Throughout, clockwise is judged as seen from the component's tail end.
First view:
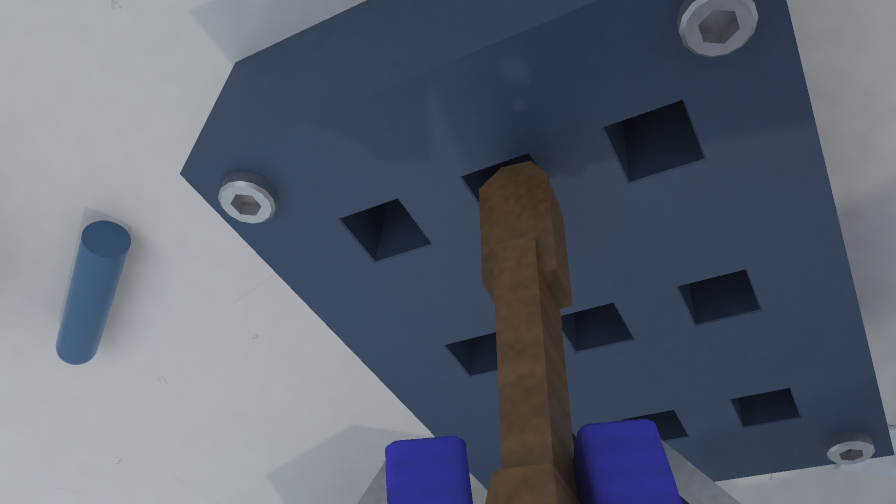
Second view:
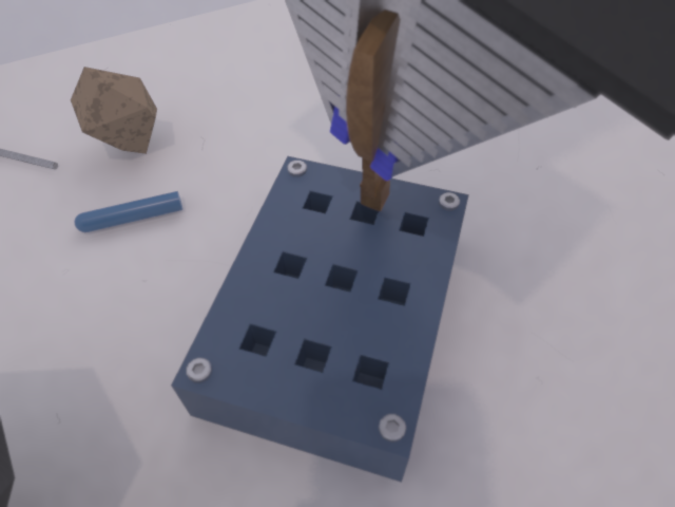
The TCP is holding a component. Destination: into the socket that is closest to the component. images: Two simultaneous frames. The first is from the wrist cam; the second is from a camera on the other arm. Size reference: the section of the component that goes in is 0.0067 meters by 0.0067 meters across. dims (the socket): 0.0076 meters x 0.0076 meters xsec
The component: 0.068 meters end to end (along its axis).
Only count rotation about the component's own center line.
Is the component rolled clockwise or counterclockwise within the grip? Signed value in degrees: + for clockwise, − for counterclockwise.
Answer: -20
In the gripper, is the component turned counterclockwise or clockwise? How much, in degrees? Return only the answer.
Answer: 20 degrees counterclockwise
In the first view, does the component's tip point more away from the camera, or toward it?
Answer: Away
